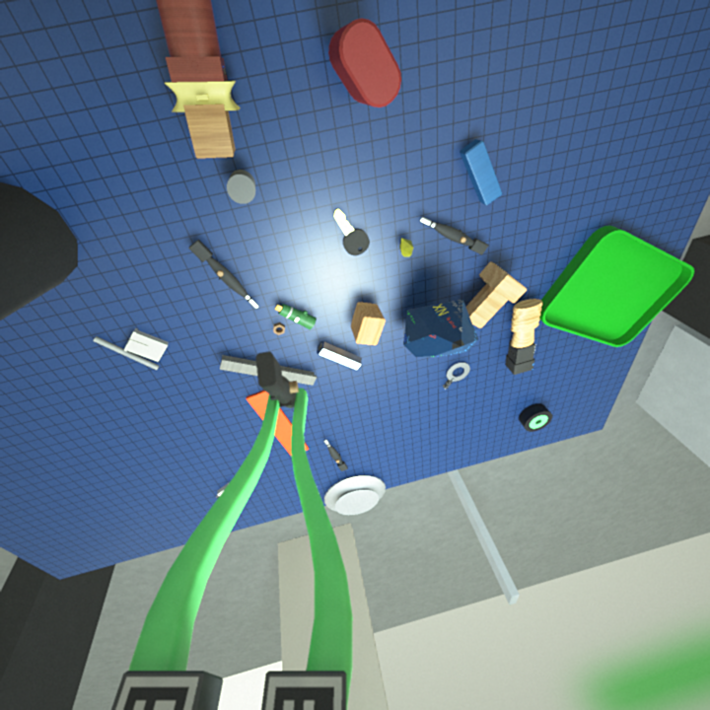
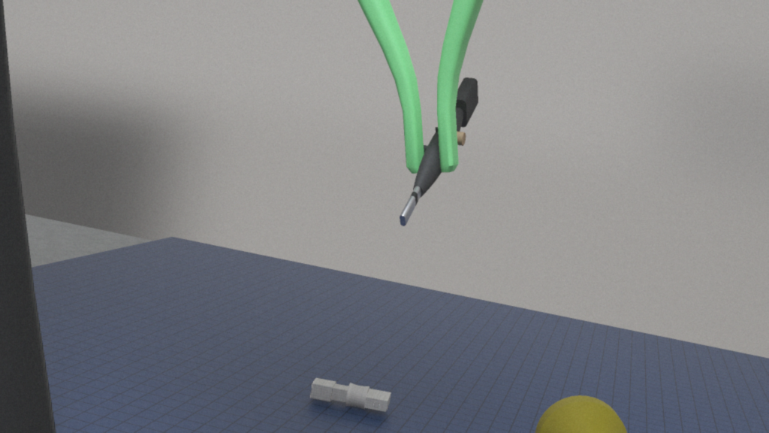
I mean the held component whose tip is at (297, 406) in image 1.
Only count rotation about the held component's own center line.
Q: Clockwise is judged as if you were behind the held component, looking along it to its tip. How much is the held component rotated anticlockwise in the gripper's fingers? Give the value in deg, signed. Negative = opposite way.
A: +10

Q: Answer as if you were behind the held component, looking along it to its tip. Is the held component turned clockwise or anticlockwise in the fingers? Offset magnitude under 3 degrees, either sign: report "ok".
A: anticlockwise
